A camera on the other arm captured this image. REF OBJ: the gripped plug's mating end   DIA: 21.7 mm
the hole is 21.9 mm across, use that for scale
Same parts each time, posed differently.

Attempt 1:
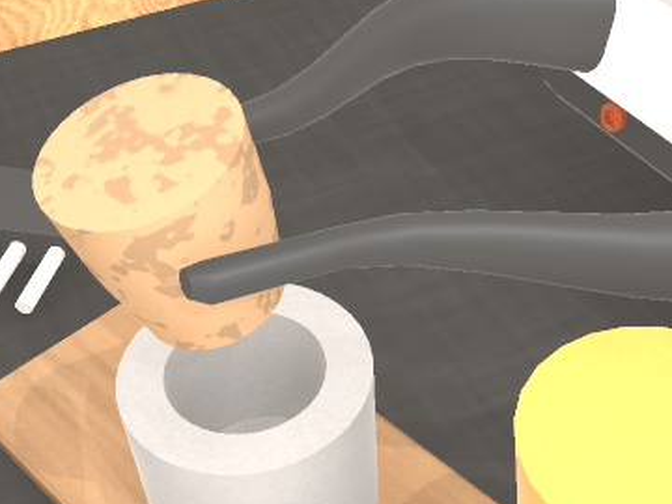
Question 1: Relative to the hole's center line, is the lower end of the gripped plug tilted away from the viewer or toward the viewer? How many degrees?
4° away
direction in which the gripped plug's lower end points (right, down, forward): [0.22, 0.59, 0.78]

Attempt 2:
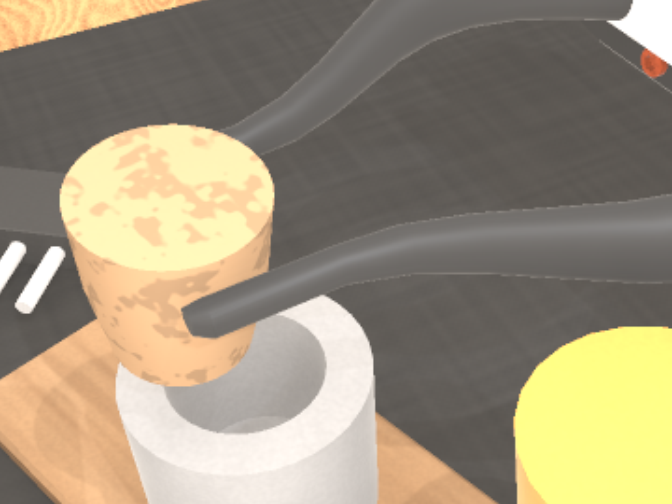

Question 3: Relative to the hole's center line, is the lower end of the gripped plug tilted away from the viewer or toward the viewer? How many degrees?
6° away
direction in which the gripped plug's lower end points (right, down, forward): [-0.08, 0.63, 0.77]

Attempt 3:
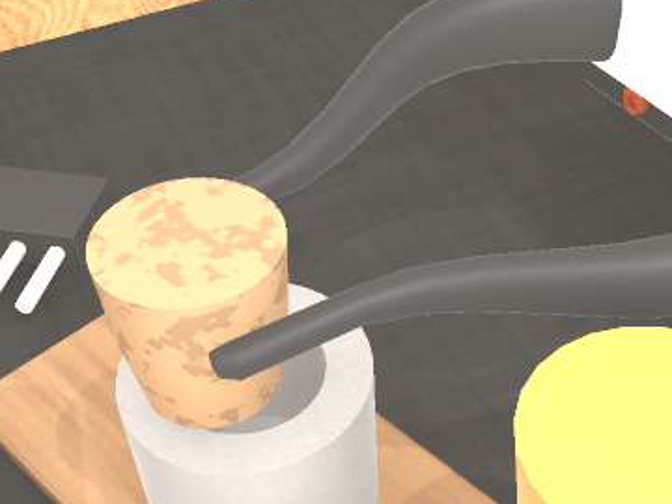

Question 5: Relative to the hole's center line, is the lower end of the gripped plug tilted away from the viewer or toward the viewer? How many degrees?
0°
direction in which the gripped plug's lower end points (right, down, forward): [0.02, 0.70, 0.72]

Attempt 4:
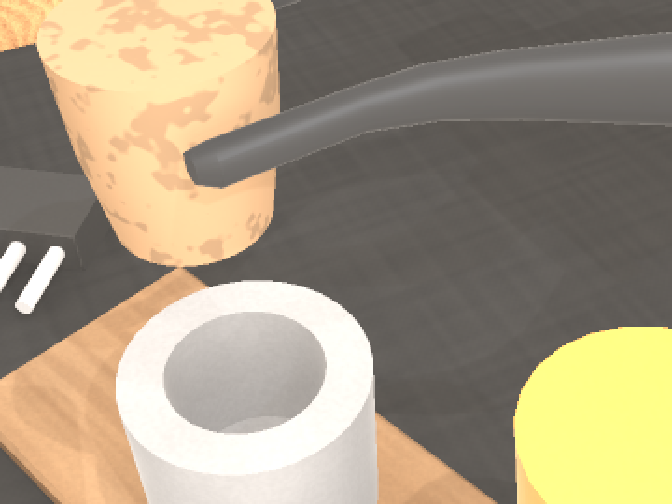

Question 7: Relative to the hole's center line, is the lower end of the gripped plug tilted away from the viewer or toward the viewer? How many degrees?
0°
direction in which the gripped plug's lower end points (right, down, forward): [0.03, 0.69, 0.72]

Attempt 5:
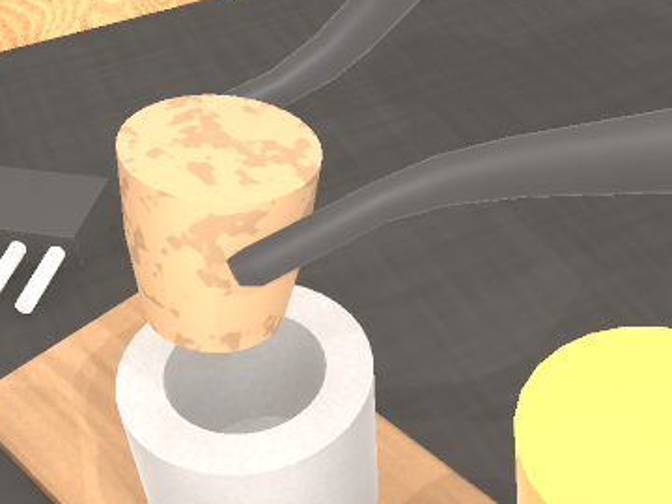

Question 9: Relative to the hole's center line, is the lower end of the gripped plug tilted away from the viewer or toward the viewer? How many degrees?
3° toward
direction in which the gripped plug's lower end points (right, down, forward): [-0.13, 0.75, 0.65]

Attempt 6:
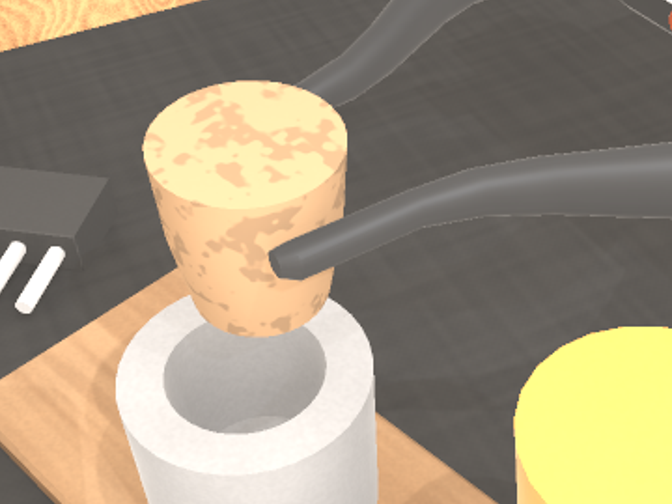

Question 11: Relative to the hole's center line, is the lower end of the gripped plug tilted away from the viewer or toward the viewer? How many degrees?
2° away
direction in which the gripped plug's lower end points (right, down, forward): [-0.01, 0.66, 0.75]

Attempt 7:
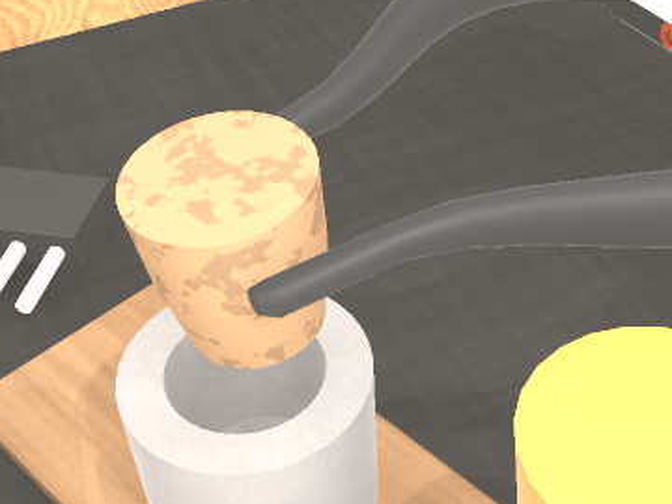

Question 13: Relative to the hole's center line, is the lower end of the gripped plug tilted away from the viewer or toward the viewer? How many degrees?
2° away
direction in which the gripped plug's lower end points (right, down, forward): [0.11, 0.65, 0.75]

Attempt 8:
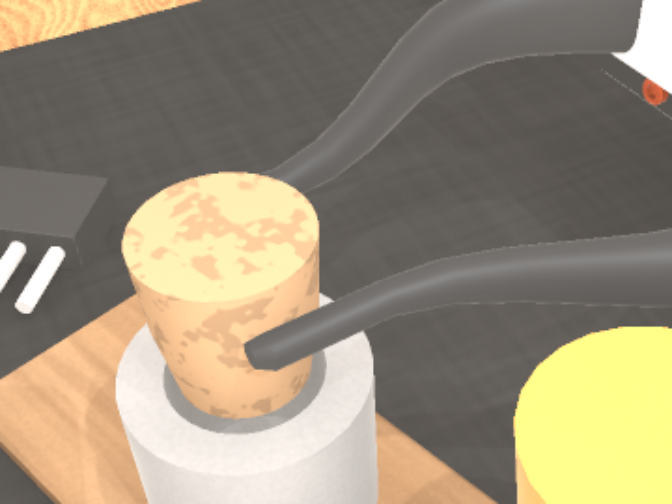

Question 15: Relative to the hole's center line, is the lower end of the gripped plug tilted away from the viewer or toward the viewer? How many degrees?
0°
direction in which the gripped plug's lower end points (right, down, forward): [0.03, 0.69, 0.72]
